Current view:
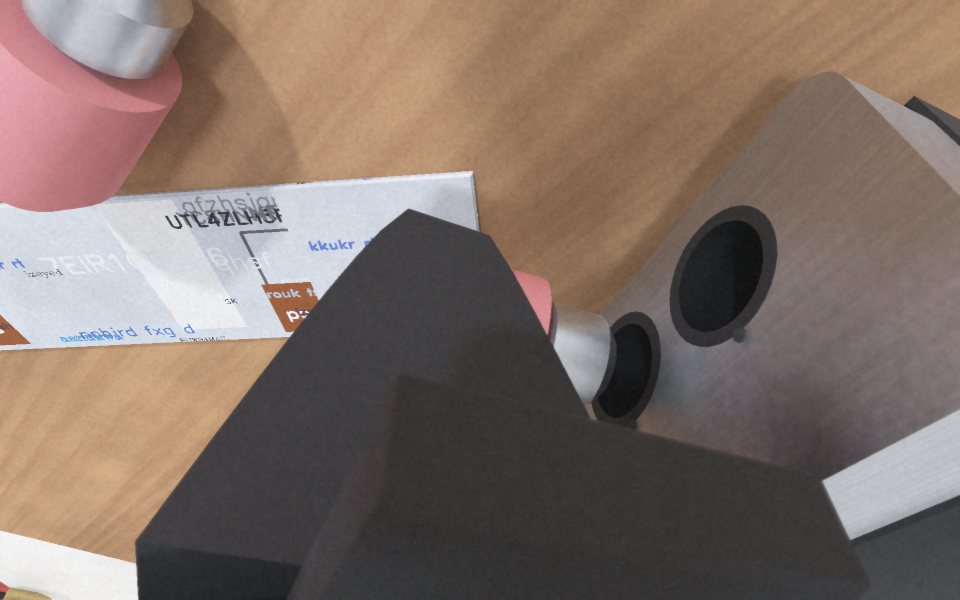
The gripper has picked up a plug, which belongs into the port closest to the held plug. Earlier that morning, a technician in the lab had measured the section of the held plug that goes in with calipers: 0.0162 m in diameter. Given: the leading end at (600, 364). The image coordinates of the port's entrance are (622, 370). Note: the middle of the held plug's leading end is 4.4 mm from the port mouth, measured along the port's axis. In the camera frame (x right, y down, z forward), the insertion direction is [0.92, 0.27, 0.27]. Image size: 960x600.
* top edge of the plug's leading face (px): (608, 332)
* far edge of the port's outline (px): (599, 363)
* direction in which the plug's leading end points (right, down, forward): [0.95, 0.27, 0.17]
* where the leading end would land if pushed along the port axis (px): (622, 370)
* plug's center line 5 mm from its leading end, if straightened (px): (574, 357)
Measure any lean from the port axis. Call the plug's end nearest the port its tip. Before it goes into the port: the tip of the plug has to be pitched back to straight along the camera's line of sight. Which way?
Away from the lens
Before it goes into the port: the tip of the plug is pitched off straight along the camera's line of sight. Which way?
Toward the lens
